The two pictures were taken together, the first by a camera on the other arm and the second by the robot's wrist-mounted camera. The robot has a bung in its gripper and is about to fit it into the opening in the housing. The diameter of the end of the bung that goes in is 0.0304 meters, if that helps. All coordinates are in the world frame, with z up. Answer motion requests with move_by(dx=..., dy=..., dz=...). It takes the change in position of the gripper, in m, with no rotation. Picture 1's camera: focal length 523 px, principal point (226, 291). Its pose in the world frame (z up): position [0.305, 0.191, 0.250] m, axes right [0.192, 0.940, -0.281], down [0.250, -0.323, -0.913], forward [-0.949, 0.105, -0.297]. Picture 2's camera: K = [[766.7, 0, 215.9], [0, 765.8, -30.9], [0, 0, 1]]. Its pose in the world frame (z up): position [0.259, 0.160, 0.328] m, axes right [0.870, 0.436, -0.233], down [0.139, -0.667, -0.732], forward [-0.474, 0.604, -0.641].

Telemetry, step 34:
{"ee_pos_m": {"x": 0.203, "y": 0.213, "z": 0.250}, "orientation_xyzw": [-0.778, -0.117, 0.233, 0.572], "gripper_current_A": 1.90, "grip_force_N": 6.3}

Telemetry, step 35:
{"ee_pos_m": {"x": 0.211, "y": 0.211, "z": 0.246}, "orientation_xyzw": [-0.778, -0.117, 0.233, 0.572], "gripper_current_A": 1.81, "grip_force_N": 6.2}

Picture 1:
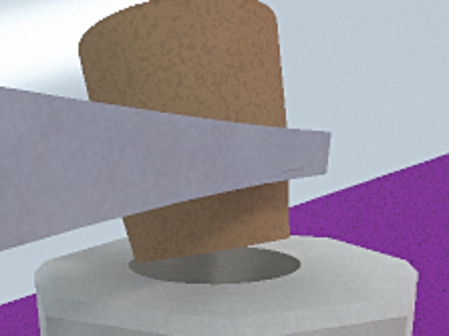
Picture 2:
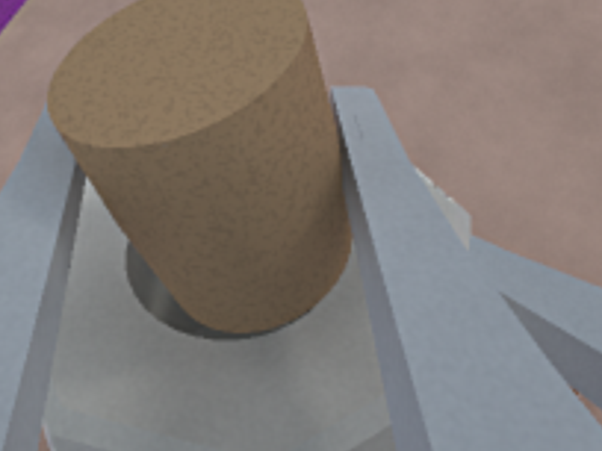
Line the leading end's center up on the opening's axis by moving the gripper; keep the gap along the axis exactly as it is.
move_by(dx=-0.005, dy=0.001, dz=0.000)
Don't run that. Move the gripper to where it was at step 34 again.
move_by(dx=-0.008, dy=0.002, dz=0.004)
